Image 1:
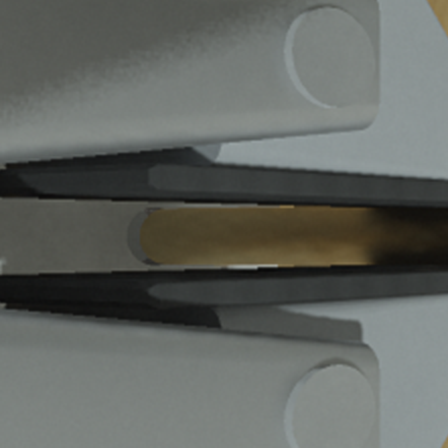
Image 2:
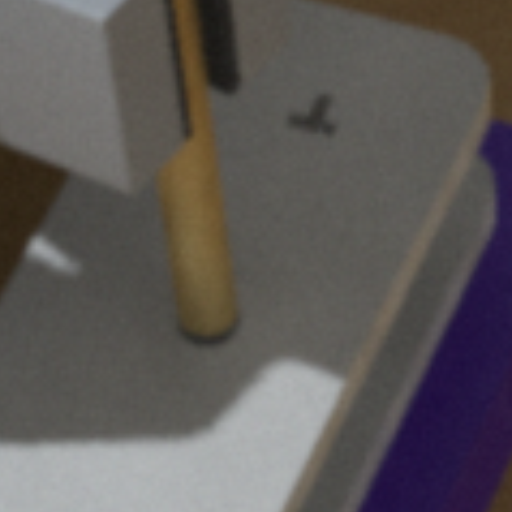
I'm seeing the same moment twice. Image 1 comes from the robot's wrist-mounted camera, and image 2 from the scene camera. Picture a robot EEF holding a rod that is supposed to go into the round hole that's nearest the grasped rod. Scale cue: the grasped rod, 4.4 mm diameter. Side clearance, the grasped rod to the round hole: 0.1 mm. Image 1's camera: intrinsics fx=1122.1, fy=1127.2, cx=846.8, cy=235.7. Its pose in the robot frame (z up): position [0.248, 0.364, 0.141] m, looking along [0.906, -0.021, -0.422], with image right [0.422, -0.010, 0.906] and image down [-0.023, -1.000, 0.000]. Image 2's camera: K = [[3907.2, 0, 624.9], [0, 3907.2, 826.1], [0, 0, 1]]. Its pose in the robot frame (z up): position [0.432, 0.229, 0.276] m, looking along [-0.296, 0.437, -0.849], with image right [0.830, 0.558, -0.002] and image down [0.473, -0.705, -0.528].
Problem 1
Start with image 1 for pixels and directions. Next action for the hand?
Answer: It's lined up and straight, so slide it straight in.
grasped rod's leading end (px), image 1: (167, 236)
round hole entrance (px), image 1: (155, 236)
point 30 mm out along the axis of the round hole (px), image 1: (442, 236)
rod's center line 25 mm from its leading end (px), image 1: (401, 236)
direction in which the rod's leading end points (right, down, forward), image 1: [-0.91, 0.00, 0.43]
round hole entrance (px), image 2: (208, 321)
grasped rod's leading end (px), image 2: (207, 311)
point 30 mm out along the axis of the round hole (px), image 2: (166, 33)
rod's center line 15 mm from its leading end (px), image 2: (187, 172)
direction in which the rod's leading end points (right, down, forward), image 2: [0.00, 0.53, 0.85]
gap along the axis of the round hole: 0.001 m
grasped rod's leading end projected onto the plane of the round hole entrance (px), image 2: (209, 322)
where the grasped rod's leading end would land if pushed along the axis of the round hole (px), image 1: (156, 236)
